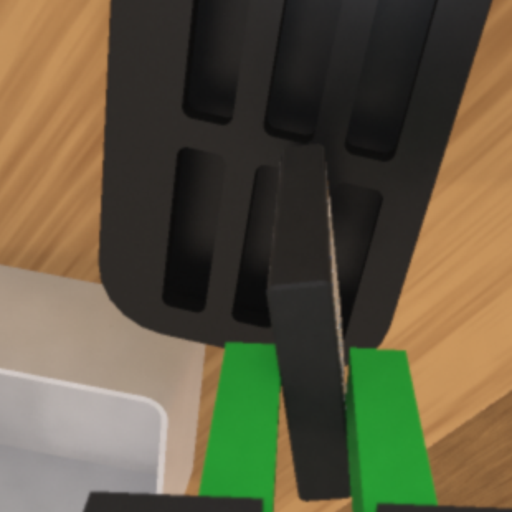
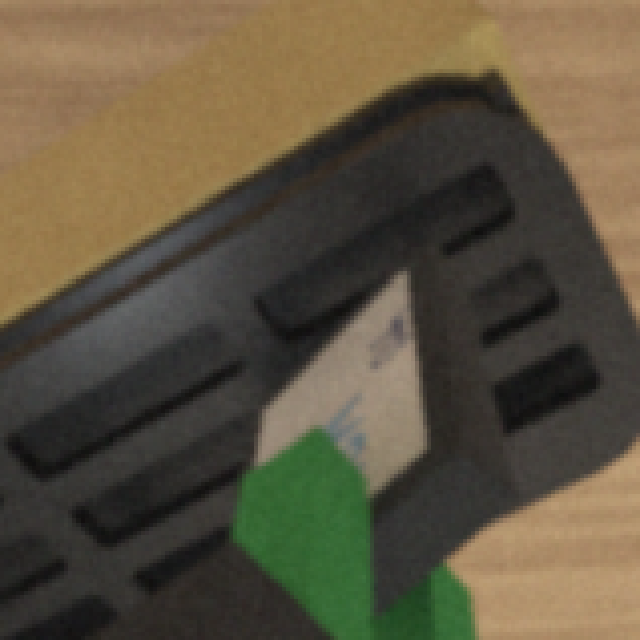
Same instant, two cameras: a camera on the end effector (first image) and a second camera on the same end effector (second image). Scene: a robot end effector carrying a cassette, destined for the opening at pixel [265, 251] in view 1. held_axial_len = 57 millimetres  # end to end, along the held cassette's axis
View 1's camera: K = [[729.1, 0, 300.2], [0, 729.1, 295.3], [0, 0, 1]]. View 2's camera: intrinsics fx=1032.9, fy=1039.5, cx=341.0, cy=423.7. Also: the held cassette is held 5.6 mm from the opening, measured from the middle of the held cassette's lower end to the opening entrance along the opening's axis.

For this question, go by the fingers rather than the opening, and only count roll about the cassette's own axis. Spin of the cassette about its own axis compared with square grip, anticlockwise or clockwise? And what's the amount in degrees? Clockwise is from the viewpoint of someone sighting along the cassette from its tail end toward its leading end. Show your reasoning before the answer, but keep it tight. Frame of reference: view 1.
Across its leading end, its midline runs from (294, 235) to (330, 231)
Square in the fingers, that would run from (294, 232) to (330, 234)
So it's rolled about 9° anticlockwise
Answer: 9° anticlockwise
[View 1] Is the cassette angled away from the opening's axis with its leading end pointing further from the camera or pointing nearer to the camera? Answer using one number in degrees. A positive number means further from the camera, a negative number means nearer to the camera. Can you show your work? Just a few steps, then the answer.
Leading end at (312, 233)
50 mm back along its center line: (313, 372)
If it were straight, that would be at (279, 379)
The difference has a component of 14.6 px nearer to the camera
At about 5.24 px/mm, that's 14.6 / 5.24 = 2.8 mm
Its tail end leans asin(2.8 / 50) = 3° that way, so its leading end points further from the camera
Answer: 3
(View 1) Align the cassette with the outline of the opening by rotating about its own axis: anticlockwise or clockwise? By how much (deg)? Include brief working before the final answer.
Across its leading end, its midline runs from (294, 235) to (330, 231)
Matched to the opening, that would run from (294, 230) to (330, 236)
So it's rolled about 17° anticlockwise
Answer: 17° clockwise
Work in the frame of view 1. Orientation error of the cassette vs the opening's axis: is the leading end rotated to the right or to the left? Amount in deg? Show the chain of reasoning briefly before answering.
Leading end at (312, 233)
50 mm back along its center line: (313, 372)
If it were straight, that would be at (279, 379)
The difference has a component of 30.9 px to the right
At about 6.6 px/mm, that's 30.9 / 6.6 = 4.7 mm
Its tail end leans asin(4.7 / 50) = 5° that way, so its leading end points to the left
Answer: 5° left
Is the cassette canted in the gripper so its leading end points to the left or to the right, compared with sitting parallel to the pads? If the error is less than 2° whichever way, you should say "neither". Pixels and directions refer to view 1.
neither
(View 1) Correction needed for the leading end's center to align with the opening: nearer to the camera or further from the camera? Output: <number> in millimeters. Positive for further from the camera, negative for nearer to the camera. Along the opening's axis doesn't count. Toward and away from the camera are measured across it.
10.5
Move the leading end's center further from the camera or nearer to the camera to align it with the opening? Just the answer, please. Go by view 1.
further
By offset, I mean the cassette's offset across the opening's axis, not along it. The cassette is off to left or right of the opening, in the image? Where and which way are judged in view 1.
Right
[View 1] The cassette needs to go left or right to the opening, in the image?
Left
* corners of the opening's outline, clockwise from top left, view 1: (256, 162), (306, 173), (273, 330), (230, 320)
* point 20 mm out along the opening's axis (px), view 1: (250, 298)
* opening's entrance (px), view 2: (434, 343)
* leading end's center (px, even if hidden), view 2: (353, 346)
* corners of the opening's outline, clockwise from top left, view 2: (305, 380), (538, 252), (566, 307), (339, 427)
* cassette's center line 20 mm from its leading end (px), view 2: (353, 412)
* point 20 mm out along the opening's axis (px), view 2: (456, 412)
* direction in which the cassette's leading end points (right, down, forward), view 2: [0.01, -0.49, 0.87]
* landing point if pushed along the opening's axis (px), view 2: (350, 329)
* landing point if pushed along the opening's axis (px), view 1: (314, 222)
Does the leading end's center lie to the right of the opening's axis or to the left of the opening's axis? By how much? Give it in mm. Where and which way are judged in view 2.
12.0 mm left
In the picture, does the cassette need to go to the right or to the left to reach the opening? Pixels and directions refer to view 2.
It needs to go to the right.
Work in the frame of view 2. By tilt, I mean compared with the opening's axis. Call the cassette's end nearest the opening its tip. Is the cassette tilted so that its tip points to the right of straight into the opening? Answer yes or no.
yes
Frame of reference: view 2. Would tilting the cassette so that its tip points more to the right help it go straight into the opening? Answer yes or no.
no
